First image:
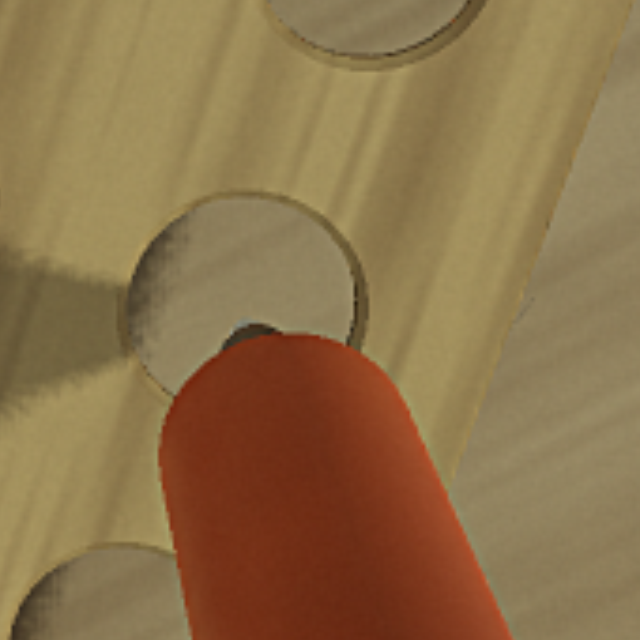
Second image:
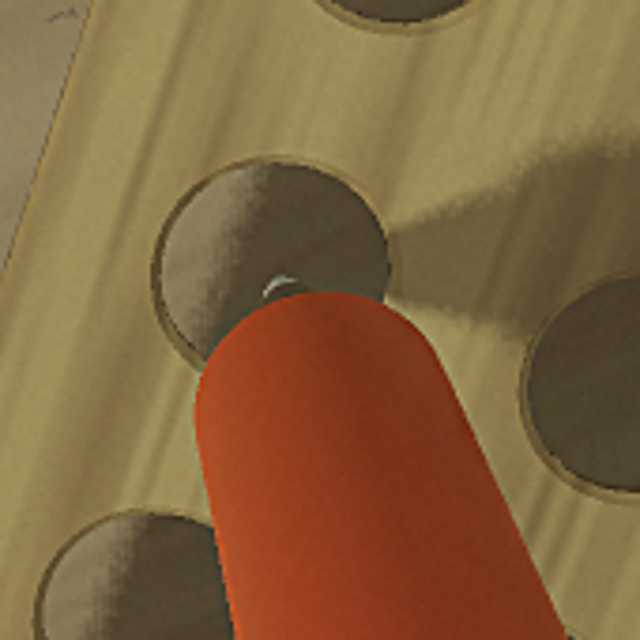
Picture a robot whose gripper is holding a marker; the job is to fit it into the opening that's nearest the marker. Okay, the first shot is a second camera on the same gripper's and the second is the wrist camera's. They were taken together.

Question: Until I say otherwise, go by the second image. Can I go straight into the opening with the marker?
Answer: Yes. It's lined up and straight, so slide it straight in.
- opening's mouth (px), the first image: (242, 311)
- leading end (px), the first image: (246, 328)
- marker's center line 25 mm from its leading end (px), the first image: (277, 424)
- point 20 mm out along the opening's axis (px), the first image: (265, 384)
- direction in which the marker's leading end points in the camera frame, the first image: [0.04, -0.26, 0.97]
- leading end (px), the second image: (281, 287)
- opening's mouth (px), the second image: (276, 276)
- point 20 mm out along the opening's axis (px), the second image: (300, 349)
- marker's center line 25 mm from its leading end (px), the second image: (312, 383)
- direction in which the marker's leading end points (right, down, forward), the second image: [0.04, -0.26, 0.97]
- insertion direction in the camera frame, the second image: [0.04, -0.26, 0.97]
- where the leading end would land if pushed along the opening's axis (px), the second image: (277, 273)
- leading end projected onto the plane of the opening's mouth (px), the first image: (241, 314)
